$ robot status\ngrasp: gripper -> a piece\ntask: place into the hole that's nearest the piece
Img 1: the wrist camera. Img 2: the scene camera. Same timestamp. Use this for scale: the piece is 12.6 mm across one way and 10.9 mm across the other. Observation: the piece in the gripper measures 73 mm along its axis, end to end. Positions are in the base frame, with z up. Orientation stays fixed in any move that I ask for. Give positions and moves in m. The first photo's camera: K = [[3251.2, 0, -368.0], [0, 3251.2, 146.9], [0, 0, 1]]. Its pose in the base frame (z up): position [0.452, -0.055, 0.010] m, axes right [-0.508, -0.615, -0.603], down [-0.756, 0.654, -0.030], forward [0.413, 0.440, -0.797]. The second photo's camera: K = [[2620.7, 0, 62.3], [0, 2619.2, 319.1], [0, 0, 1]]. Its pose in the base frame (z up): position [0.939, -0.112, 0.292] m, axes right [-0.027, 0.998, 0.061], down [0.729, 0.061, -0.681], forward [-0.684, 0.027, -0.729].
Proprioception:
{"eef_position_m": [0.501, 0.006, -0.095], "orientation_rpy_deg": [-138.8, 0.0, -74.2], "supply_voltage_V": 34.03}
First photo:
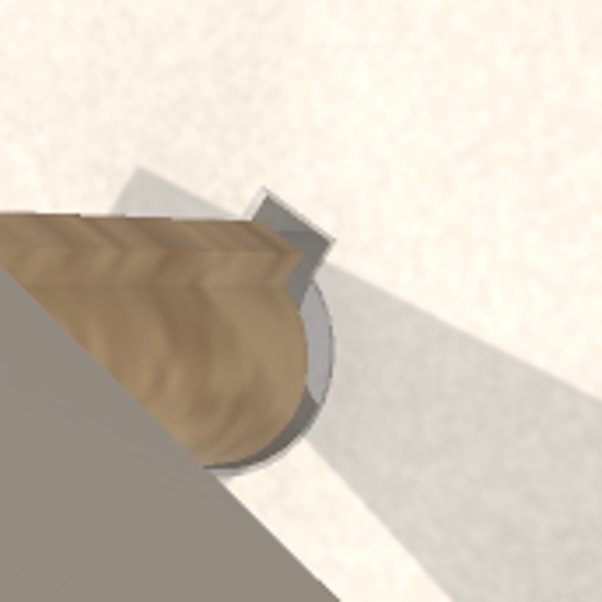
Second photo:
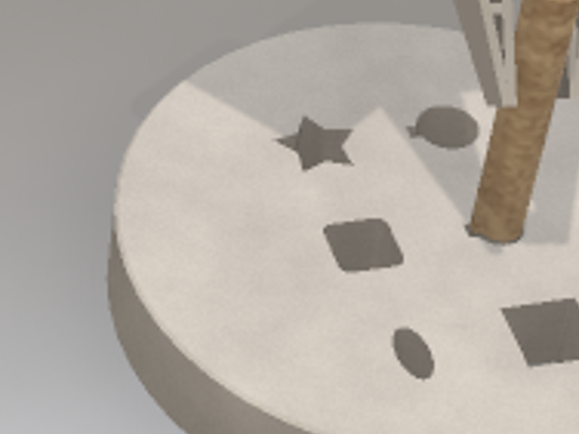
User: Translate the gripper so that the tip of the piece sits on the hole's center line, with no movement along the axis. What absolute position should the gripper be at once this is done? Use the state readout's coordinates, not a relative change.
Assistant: [0.501, 0.006, -0.095]
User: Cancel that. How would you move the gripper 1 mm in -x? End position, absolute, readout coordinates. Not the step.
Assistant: [0.500, 0.006, -0.095]
